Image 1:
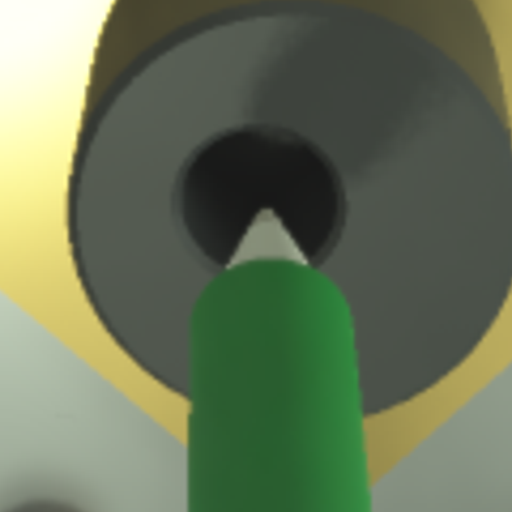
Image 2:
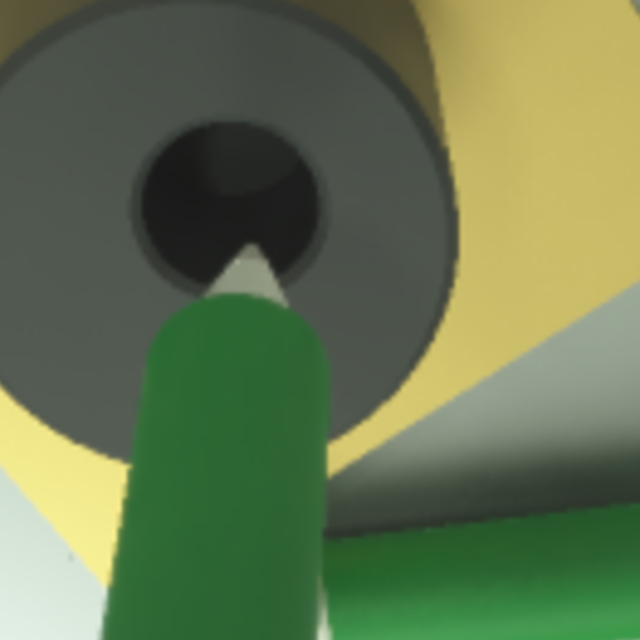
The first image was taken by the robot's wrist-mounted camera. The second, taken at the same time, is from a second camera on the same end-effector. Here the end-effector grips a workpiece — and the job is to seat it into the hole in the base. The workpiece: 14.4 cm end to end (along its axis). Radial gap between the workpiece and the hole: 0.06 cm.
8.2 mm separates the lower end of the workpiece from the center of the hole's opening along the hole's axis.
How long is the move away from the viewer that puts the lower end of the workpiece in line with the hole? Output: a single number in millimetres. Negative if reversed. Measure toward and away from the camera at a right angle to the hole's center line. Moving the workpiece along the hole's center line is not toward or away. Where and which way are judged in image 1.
2.4

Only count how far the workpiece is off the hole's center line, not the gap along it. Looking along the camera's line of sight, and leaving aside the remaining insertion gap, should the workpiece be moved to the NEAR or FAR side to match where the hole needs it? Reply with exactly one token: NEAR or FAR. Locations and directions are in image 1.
FAR

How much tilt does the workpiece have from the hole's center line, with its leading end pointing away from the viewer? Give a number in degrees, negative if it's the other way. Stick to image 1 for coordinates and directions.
-3

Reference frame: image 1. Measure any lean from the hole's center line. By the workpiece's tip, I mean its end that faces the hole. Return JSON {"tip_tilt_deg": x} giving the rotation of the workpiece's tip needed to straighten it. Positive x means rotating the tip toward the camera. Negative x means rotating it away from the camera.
{"tip_tilt_deg": -3}
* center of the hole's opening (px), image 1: (259, 207)
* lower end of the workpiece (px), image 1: (265, 215)
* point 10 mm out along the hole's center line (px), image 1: (258, 240)
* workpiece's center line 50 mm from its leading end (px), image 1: (276, 429)
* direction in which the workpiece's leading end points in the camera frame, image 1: [-0.10, -0.58, 0.81]
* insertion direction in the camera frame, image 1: [-0.08, -0.54, 0.84]
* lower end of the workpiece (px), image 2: (251, 253)
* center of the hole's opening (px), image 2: (230, 210)
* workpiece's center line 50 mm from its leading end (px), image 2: (226, 484)
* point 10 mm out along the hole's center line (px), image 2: (230, 247)
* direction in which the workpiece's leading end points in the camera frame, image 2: [-0.01, -0.55, 0.83]
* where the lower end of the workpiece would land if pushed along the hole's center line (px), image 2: (251, 222)
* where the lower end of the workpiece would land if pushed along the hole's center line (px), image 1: (266, 189)
